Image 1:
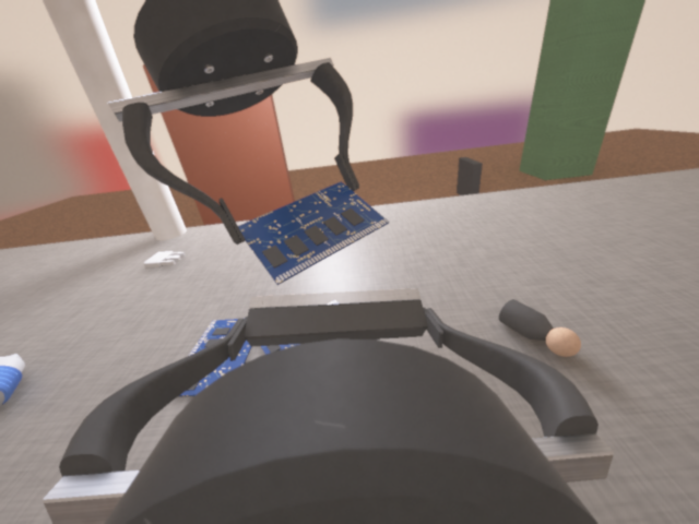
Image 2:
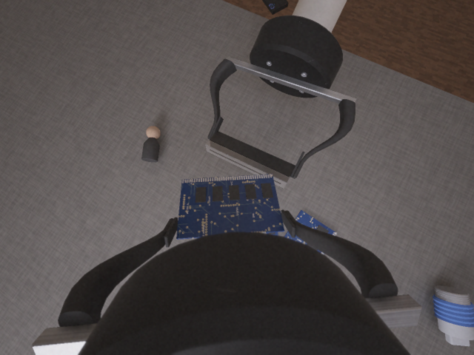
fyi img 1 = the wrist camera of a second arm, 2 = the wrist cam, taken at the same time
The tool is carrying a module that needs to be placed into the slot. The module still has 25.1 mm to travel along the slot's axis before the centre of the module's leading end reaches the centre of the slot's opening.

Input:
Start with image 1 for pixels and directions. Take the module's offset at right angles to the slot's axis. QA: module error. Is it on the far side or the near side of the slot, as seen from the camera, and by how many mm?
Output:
Near side, 10.7 mm
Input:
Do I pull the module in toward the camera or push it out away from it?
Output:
Push it out away from the camera, 10.7 mm.
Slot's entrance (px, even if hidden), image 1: (336, 297)
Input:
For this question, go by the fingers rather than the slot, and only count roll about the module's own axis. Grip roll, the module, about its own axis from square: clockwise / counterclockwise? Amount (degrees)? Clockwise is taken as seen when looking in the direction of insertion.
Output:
0.0 degrees
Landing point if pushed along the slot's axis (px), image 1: (341, 286)
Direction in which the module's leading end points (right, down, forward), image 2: [-0.08, -0.84, 0.54]
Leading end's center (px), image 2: (227, 176)
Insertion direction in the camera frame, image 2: [0.50, -0.73, 0.48]
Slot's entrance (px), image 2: (243, 165)
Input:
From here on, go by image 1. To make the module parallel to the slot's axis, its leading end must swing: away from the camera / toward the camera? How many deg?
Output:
1.3 degrees toward
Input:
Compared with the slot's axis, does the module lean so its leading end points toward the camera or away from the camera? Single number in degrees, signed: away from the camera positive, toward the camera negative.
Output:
1.3
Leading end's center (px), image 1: (339, 250)
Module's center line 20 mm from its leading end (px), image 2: (228, 196)
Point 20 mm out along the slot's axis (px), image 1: (334, 268)
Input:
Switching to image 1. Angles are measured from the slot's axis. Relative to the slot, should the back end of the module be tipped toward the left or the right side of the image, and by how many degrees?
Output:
Toward the right side, 34.0 degrees
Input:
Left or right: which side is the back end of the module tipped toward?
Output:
Left
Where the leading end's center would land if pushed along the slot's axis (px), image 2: (241, 158)
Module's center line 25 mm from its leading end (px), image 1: (315, 226)
